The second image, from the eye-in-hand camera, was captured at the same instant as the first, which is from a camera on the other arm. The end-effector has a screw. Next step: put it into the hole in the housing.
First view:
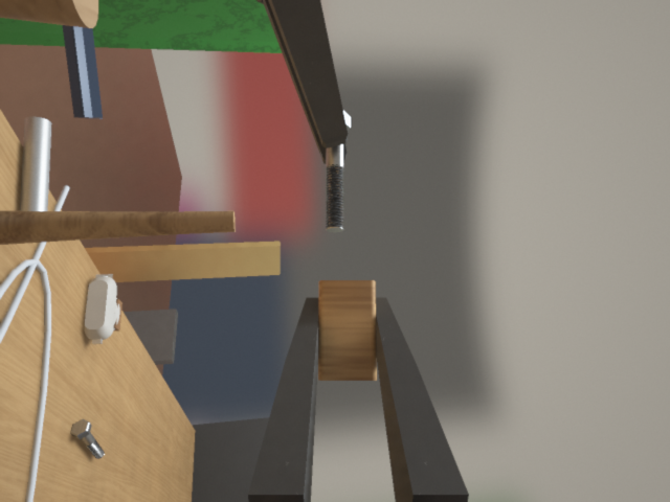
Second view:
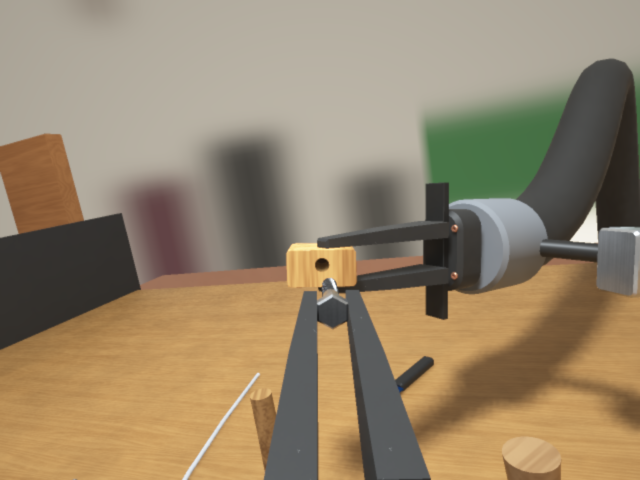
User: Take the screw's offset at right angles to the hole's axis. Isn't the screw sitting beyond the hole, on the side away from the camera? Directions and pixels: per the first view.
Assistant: No
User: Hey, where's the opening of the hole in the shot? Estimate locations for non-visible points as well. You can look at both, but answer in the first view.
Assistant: (350, 287)
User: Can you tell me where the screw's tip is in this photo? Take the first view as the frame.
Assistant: (334, 230)
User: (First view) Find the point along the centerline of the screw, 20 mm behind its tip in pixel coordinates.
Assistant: (334, 186)
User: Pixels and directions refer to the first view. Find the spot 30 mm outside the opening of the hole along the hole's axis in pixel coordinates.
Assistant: (350, 219)
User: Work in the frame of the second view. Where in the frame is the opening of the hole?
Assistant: (322, 265)
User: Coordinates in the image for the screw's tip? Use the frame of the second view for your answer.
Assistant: (329, 284)
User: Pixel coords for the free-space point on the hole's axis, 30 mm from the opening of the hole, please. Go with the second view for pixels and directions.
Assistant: (322, 274)
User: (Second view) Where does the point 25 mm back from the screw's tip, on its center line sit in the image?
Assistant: (330, 295)
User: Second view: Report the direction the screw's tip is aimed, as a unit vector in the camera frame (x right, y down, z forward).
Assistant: [0.00, -0.10, 1.00]
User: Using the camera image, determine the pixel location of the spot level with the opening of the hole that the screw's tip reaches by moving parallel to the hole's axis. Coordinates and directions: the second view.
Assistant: (328, 276)
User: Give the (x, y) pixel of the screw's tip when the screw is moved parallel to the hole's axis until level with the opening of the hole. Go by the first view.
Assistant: (334, 286)
